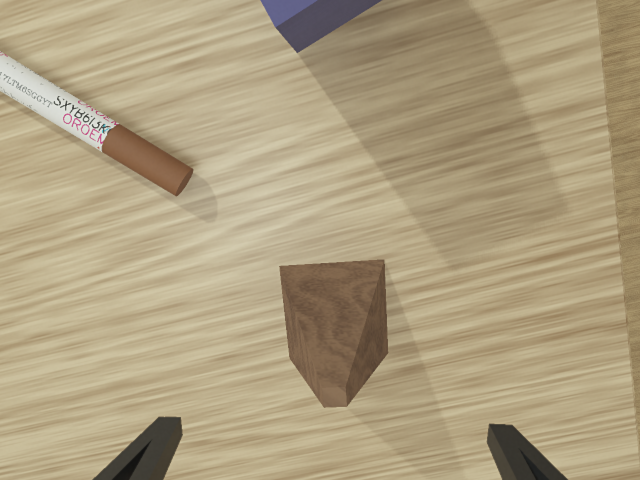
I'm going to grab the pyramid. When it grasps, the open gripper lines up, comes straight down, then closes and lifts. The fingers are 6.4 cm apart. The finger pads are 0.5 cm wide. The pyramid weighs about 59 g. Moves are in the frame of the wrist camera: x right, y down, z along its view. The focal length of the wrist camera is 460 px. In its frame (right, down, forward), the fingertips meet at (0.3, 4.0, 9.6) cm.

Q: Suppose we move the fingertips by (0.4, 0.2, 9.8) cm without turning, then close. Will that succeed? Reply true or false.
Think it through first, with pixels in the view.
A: Open fingertips: (261, 337) and (413, 339)
Their height above the table: 5.9 cm
Way in: clear.
Between the pads: nothing. They close 0.2 cm to the side of it.
Answer: false

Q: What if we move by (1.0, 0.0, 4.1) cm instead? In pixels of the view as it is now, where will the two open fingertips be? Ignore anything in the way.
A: (255, 371) and (470, 375)

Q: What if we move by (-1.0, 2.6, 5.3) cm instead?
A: (200, 440) and (397, 445)

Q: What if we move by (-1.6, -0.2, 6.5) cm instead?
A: (191, 346) and (372, 349)

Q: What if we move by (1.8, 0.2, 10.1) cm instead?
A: (293, 336) and (442, 339)

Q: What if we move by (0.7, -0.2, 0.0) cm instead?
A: (213, 417) and (520, 424)

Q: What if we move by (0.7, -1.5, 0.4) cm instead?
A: (219, 350) and (513, 355)
